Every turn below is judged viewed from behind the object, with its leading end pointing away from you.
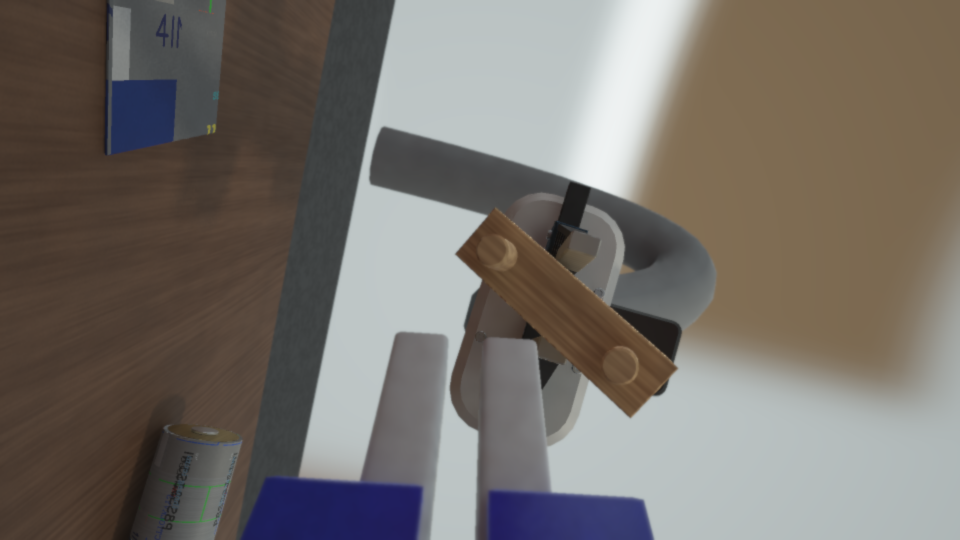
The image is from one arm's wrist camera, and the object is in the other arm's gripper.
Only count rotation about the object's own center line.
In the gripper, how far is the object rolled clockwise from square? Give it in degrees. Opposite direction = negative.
-26.5
